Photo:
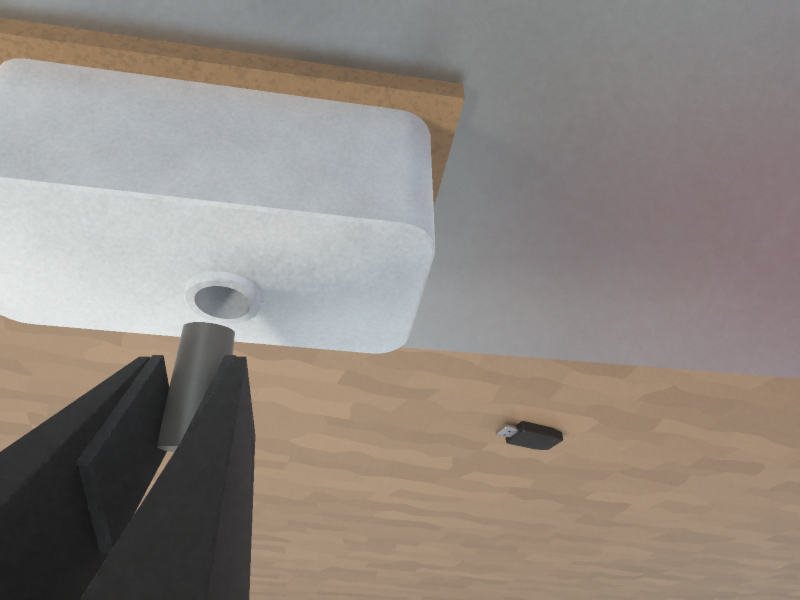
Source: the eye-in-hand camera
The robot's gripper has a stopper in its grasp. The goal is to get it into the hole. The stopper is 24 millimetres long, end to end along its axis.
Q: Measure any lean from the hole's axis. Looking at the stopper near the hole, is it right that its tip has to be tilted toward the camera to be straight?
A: No
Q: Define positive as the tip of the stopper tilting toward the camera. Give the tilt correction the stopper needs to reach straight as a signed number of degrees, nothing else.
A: -16.3
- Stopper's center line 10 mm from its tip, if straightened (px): (199, 373)
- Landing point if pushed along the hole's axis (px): (218, 289)
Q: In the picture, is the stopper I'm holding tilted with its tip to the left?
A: Yes
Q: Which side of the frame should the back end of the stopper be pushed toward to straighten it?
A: Left
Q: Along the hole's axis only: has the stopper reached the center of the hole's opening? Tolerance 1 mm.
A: No
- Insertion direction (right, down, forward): [0.00, -0.80, 0.60]
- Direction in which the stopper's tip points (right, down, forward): [0.05, -0.93, 0.36]
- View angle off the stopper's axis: 73.5°
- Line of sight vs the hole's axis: 54.7°
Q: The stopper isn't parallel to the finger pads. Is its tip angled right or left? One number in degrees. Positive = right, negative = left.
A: 2.8
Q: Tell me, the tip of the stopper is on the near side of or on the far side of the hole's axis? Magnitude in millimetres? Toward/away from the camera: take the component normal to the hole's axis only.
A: Near side, 4 mm
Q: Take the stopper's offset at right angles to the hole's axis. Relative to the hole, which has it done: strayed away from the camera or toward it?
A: toward
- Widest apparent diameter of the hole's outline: 57 px
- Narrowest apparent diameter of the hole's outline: 32 px
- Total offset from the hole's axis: 5 mm
